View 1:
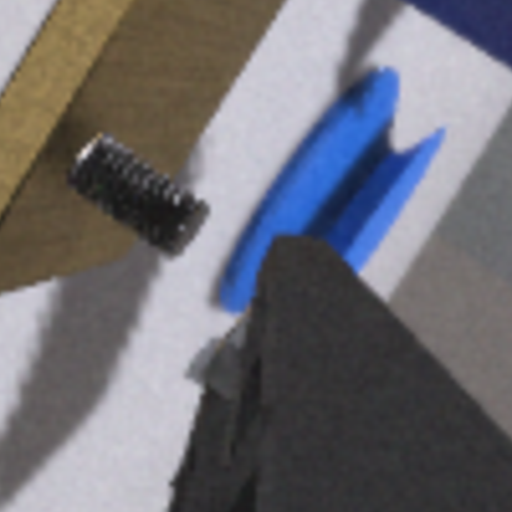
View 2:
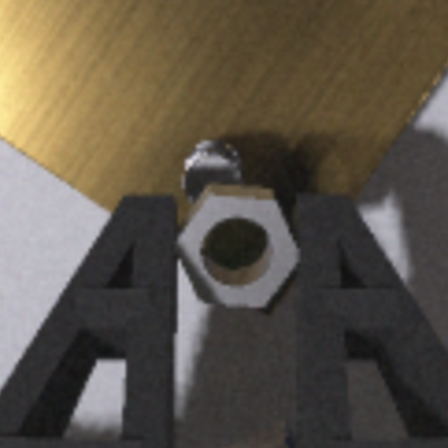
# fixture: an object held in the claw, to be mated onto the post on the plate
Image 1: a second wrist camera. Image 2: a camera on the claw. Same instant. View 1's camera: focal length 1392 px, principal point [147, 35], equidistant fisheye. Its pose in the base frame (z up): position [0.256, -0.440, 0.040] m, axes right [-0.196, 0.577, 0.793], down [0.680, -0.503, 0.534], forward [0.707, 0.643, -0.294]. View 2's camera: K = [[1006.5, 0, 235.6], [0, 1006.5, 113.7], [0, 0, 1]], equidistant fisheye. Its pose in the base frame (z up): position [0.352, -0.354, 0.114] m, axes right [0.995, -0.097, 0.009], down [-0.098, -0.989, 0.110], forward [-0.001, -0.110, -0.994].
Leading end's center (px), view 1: [241, 326]
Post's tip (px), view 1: [190, 233]
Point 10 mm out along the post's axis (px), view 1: [287, 301]
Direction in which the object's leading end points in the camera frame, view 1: [-0.77, -0.57, 0.29]
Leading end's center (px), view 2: [234, 236]
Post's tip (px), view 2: [212, 184]
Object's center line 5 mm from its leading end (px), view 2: [237, 251]
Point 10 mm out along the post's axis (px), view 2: [211, 204]
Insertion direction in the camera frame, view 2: [-0.01, -0.11, 0.99]
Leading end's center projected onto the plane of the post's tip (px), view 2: [233, 217]
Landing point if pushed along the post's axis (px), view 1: [162, 270]
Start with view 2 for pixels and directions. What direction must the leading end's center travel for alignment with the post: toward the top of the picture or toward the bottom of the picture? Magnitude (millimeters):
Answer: Up, 3 mm
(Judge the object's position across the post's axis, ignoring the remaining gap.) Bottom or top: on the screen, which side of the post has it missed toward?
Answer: bottom
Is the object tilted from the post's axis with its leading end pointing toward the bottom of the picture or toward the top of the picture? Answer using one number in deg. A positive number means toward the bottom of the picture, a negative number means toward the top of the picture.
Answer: -1.7
